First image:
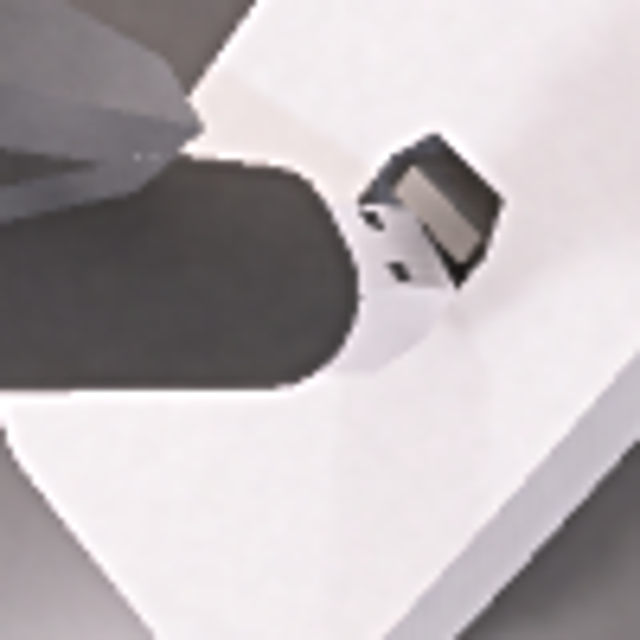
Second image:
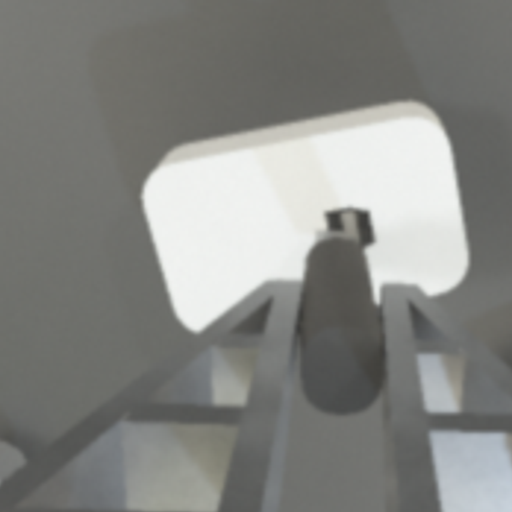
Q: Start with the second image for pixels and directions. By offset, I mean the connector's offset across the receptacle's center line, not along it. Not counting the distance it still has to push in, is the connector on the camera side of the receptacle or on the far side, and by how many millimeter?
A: On the far side, 2.9 mm.
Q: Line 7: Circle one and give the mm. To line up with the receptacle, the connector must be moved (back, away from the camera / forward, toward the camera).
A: Forward, toward the camera, 2.9 mm
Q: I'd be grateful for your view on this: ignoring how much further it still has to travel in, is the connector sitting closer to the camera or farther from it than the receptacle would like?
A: farther
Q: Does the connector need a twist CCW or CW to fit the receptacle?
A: It needs a 13° twist CCW.
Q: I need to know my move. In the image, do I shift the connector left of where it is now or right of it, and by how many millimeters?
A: Right of it, 2.7 mm
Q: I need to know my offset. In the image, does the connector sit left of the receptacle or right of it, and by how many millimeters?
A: Left of it, 2.7 mm
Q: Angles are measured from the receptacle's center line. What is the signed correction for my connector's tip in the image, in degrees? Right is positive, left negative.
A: 2°
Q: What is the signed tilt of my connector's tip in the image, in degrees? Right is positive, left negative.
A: -2°
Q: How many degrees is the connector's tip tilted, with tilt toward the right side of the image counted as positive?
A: -2°
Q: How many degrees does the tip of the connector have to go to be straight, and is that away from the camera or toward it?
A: 5°, toward the camera
